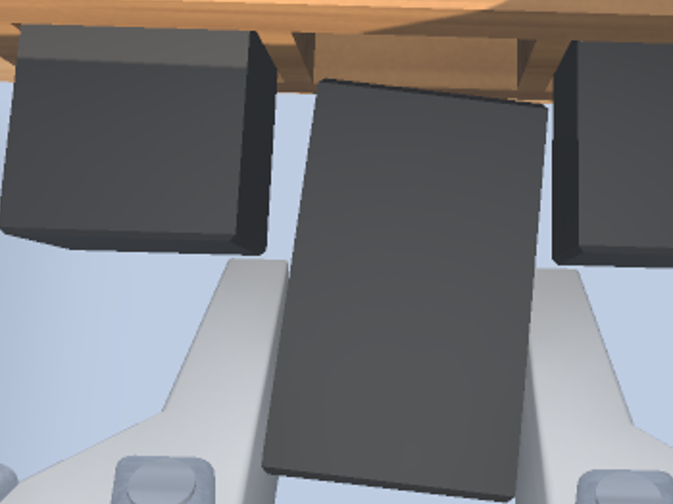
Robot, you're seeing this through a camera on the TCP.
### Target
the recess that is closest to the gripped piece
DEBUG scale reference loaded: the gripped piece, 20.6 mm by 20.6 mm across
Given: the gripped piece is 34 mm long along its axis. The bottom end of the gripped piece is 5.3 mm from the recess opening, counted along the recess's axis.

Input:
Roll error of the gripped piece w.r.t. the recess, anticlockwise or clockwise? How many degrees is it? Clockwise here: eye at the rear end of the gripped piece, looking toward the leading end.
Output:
1° clockwise
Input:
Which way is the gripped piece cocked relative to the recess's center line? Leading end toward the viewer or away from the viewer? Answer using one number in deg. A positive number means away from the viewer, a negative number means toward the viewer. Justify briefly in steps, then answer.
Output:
Leading end at (430, 117)
30 mm back along its center line: (392, 439)
If it were straight, that would be at (420, 440)
The difference has a component of 1.8 px toward the viewer
At about 1.0 px/mm, that's 1.8 / 1.0 = 1.8 mm
Its rear end leans asin(1.8 / 30) = 3° that way, so its leading end points away from the viewer
Final answer: 3
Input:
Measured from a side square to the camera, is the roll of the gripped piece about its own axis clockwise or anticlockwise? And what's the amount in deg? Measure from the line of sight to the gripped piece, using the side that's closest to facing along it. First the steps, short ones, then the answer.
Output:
Across its leading end, its midline runs from (331, 105) to (529, 128)
Square to the camera, that would run from (331, 105) to (529, 128)
So it's rolled about 0°
Final answer: 0°
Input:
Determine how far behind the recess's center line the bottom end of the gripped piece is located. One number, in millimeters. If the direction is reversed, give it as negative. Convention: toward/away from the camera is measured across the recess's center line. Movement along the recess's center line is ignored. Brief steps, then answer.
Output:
Leading end at (430, 117), recess at (414, 63)
Gap along the axis ≈ 5.3 mm
Pushed straight in, it lands at (432, 63)
Its miss has a component of 0.4 px toward the viewer
Scale that way ≈ 2.3 px/mm
Offset = 0.4 / 2.3 = 0.2 mm
Final answer: -0.2
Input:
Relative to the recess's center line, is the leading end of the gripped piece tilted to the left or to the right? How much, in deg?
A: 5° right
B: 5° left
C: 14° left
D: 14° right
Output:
A
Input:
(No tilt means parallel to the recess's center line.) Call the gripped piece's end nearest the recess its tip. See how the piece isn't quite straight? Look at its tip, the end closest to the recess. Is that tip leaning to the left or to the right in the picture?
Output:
Right
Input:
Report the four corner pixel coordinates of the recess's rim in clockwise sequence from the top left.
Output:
(290, 31), (536, 39), (516, 90), (313, 83)
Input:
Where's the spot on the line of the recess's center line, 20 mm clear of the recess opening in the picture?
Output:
(407, 269)
